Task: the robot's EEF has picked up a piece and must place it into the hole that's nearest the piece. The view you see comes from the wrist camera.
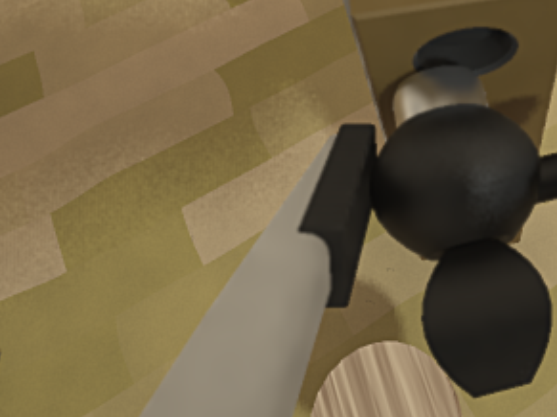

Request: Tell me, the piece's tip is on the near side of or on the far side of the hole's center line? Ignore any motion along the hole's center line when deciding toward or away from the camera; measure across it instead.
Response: Far side
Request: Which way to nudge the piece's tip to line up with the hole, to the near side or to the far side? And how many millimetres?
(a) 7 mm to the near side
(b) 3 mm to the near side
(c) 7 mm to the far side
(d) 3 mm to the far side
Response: a
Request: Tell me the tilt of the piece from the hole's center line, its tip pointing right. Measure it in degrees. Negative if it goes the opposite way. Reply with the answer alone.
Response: -2.4
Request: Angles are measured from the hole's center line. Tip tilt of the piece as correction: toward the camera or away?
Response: As correction, the tip should be tilted 4.5° away from the camera.
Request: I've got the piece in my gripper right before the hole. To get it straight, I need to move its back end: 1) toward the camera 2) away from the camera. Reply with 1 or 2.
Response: 1
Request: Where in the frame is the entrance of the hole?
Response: (465, 55)
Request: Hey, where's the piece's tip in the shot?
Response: (435, 82)
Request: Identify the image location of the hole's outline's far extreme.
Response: (468, 76)
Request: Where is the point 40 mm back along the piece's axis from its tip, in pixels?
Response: (487, 326)
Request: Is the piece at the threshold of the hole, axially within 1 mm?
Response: Yes
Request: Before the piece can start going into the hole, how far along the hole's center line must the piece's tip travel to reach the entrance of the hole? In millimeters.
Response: 1 mm
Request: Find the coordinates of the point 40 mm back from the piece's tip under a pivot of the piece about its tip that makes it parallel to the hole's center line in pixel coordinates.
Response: (475, 327)
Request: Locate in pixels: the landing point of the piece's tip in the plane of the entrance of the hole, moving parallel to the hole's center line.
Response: (434, 78)
